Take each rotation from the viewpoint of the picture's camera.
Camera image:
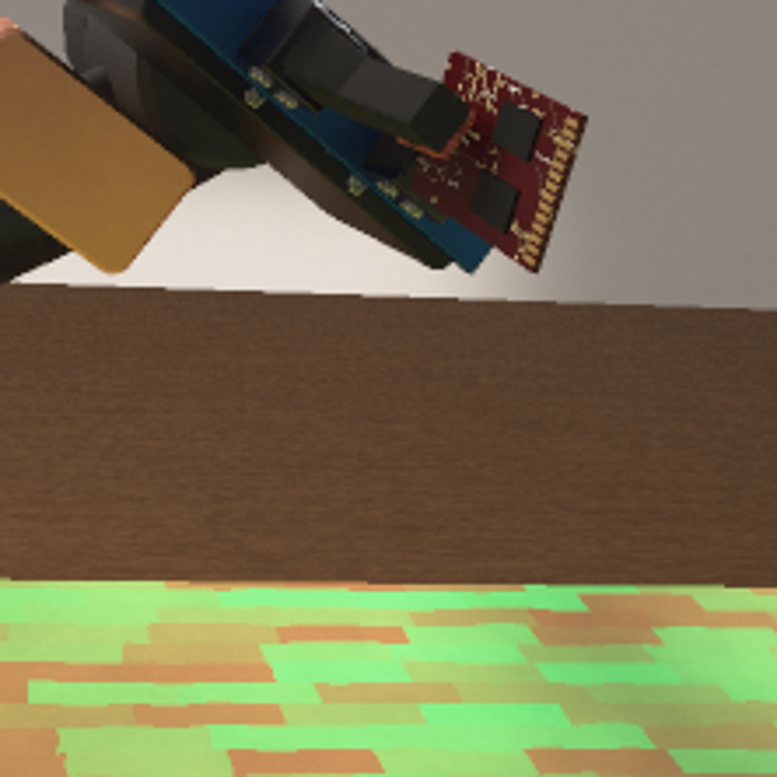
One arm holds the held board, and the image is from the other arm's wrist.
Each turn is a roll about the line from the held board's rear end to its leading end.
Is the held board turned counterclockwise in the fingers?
Yes
